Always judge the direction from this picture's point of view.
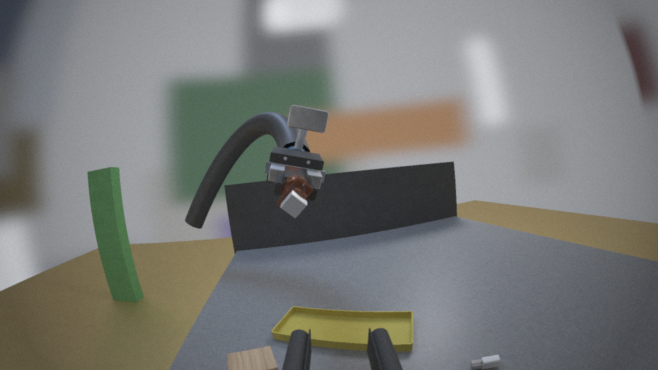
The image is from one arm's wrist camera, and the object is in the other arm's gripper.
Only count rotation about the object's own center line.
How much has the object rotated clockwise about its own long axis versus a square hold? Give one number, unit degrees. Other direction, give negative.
29.0
